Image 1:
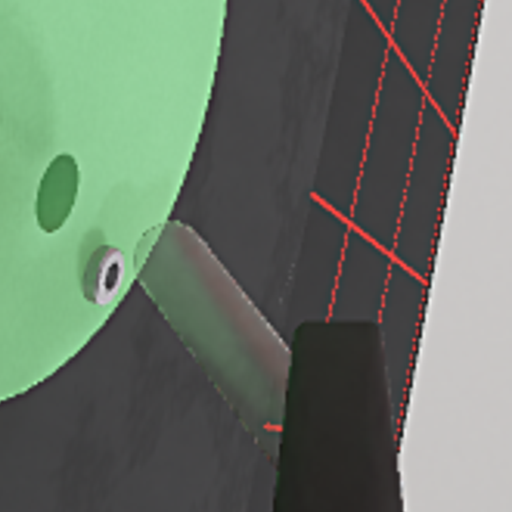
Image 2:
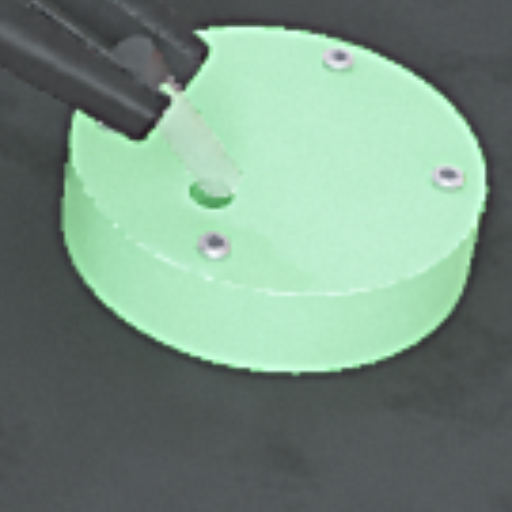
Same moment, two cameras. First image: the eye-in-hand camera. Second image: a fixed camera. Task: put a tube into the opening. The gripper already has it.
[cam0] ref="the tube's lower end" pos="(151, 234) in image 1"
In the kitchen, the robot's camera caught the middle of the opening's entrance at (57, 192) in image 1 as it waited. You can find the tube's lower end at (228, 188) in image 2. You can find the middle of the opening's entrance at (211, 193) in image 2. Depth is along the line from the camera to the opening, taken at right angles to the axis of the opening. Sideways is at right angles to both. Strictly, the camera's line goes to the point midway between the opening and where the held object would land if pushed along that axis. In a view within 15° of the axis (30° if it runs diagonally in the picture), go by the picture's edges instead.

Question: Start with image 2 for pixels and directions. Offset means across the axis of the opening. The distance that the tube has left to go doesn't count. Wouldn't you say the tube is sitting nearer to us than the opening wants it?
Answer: Yes
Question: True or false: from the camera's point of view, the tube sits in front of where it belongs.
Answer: True
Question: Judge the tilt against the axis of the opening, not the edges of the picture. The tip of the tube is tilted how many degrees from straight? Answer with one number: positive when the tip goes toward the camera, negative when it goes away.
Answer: -11°
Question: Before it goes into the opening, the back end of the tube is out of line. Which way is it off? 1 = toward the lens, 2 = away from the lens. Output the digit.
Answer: 1
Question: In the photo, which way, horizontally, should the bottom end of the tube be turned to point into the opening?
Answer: Left
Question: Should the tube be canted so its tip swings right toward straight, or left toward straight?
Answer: Left
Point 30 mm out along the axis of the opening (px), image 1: (309, 244)
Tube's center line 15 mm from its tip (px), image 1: (224, 331)
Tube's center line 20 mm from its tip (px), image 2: (178, 122)
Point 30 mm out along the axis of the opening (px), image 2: (230, 70)
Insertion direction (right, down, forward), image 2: [-0.05, 0.77, 0.63]
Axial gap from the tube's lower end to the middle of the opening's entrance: 8.5 mm
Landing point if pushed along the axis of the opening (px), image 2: (223, 222)
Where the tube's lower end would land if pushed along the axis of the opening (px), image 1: (86, 220)
